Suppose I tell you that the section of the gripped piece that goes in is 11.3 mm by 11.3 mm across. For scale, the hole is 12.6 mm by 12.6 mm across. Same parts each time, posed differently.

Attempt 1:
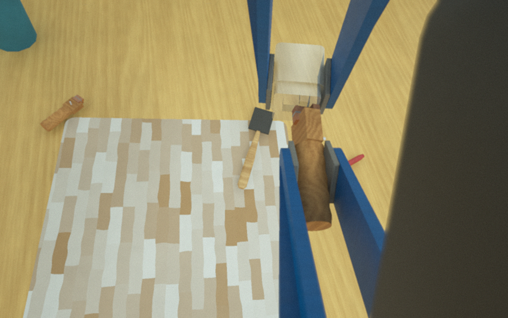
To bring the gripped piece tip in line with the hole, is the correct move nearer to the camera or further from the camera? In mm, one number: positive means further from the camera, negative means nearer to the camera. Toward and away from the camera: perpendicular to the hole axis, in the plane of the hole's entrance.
+1
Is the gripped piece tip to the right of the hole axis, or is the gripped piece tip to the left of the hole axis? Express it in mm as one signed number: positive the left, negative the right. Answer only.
-4
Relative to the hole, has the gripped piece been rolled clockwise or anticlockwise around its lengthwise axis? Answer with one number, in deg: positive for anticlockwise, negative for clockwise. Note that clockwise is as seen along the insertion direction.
-15
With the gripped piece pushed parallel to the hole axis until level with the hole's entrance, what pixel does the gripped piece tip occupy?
[304, 107]

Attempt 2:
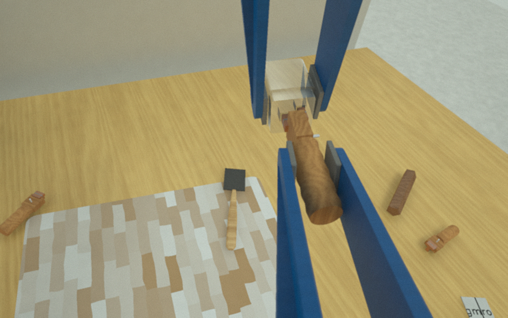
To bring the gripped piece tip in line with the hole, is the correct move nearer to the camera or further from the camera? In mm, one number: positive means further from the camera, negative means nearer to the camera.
0
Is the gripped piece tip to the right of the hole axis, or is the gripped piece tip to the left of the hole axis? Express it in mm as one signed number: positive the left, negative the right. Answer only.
0
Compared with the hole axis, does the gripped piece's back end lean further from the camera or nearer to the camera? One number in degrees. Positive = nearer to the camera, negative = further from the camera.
0
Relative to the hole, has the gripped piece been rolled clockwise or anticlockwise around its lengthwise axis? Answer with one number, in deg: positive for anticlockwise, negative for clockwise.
0
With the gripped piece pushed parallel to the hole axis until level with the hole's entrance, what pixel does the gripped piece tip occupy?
[292, 115]

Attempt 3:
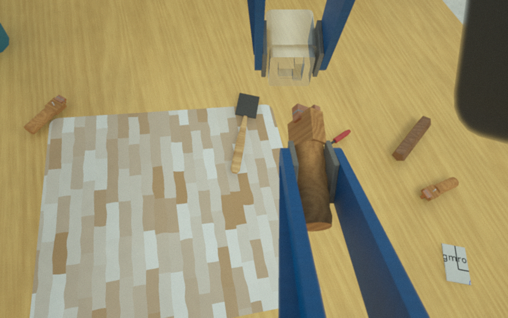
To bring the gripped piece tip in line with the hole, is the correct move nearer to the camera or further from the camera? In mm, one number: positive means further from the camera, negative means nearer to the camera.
-2
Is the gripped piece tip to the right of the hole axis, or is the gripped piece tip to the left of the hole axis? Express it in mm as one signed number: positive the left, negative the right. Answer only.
-5
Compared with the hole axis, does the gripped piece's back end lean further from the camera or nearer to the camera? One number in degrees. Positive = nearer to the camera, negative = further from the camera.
0
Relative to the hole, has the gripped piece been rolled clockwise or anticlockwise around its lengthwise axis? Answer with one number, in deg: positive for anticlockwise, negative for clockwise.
-31
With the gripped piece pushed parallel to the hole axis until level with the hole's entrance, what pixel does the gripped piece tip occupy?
[300, 74]

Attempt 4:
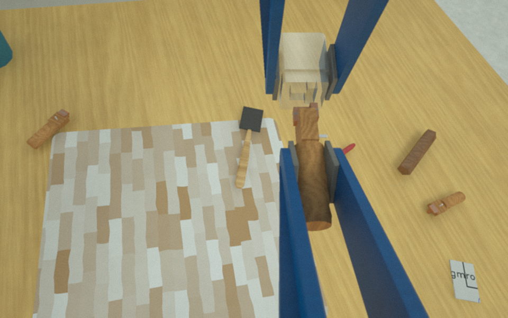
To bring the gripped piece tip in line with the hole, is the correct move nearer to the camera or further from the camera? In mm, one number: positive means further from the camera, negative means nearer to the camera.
0
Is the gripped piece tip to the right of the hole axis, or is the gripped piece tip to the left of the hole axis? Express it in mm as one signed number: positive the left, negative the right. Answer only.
0
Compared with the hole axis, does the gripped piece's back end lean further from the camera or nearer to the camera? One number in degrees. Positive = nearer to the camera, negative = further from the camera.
0
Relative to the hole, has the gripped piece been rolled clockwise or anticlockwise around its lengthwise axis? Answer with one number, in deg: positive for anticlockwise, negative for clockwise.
0
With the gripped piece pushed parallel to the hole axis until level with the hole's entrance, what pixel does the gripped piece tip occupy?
[302, 96]

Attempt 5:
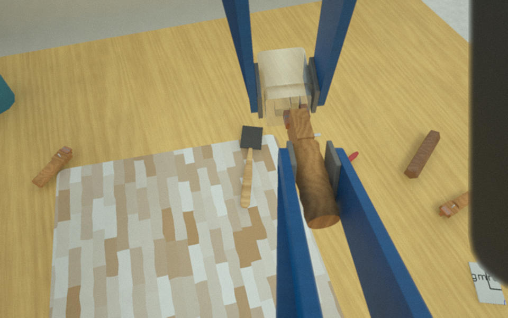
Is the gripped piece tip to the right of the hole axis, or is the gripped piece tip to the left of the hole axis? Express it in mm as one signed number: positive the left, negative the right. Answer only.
-3
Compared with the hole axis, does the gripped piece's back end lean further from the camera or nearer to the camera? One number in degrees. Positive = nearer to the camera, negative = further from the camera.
+1
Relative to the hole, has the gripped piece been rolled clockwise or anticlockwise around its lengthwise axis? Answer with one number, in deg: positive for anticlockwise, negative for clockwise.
-4
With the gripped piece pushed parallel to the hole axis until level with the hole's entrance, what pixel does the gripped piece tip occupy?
[293, 110]

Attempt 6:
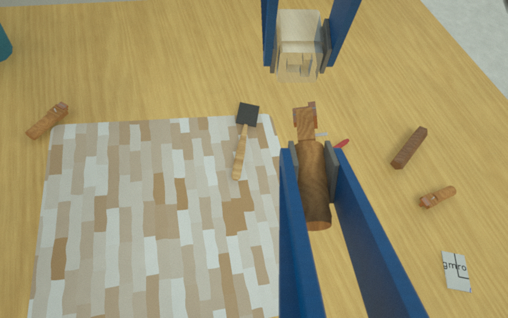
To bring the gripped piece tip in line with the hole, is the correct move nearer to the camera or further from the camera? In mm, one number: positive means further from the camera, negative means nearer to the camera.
0
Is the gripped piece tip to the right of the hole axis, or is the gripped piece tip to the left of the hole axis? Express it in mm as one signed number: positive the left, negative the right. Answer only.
0
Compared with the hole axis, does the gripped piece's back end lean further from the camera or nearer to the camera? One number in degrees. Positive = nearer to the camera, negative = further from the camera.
-2
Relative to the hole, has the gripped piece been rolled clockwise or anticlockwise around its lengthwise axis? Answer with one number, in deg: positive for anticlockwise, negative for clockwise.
+13
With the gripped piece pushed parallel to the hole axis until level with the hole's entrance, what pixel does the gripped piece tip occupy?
[299, 68]

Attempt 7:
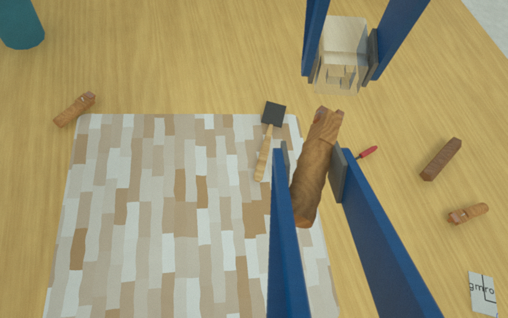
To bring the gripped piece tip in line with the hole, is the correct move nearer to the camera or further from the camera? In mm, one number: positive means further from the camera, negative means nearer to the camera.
-6
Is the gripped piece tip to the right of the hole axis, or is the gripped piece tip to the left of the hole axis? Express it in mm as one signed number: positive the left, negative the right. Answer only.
+6
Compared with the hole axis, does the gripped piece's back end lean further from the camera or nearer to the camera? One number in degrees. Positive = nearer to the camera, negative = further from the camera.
+5
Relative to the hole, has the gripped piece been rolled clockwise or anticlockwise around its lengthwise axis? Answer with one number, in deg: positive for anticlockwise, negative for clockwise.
-20
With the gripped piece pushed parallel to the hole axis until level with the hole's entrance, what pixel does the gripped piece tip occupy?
[327, 89]

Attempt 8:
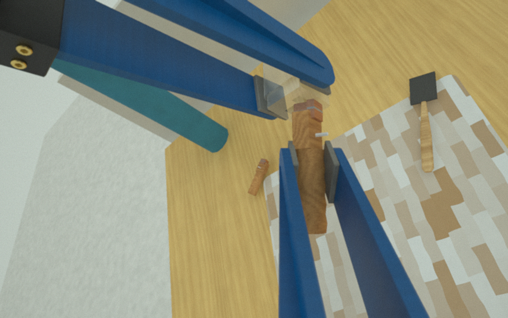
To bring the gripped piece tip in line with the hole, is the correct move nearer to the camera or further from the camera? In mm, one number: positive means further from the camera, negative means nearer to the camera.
+5
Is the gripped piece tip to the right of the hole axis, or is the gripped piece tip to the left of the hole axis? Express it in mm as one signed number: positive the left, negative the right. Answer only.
-4
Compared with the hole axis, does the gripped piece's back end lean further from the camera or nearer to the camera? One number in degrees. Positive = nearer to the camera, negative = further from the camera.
-21
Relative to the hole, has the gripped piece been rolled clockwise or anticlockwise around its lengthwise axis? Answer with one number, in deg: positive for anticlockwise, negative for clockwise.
-18
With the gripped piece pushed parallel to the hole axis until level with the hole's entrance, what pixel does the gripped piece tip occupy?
[306, 99]
